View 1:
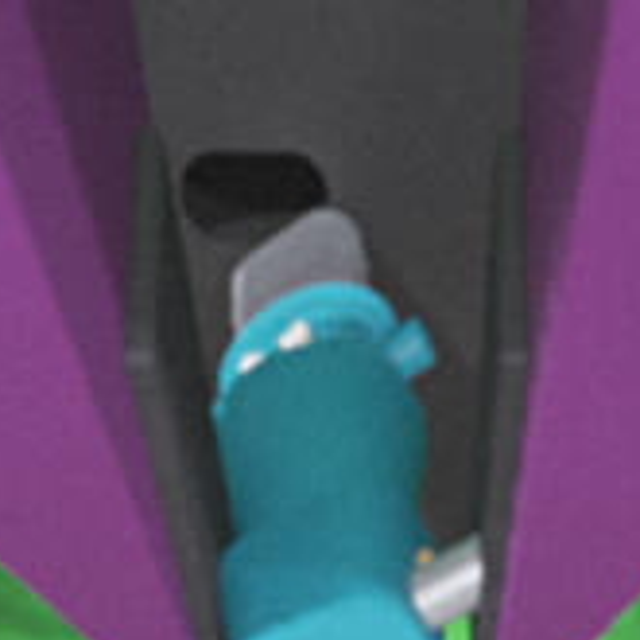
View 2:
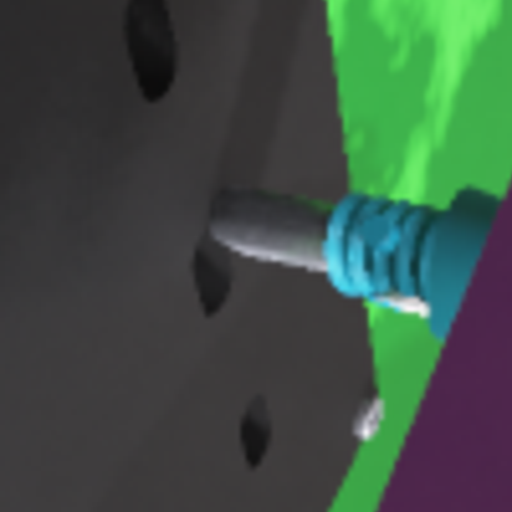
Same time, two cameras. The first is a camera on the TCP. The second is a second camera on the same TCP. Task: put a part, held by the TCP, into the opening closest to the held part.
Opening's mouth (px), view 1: [254, 197]
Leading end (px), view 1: [297, 268]
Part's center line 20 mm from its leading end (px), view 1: [313, 419]
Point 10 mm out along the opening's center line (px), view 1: [247, 269]
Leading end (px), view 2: [235, 219]
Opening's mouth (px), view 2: [213, 270]
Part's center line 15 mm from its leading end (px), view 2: [371, 246]
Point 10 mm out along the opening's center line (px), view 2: [304, 295]
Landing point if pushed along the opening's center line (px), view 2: [229, 218]
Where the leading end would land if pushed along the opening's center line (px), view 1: [298, 264]
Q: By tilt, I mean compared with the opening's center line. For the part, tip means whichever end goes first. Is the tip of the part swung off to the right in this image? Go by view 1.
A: No.
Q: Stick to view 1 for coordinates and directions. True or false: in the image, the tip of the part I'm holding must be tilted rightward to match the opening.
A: True
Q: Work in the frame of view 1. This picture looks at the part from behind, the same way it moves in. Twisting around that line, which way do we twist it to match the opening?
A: Clockwise.
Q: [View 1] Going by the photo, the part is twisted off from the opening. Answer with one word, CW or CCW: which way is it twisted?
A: CCW
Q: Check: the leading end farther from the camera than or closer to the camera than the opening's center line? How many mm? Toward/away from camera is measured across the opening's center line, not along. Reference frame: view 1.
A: 4.1 mm farther
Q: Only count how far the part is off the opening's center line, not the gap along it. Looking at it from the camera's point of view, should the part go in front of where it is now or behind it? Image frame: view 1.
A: front
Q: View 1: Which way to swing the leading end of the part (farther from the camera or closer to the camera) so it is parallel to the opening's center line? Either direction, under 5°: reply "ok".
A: ok
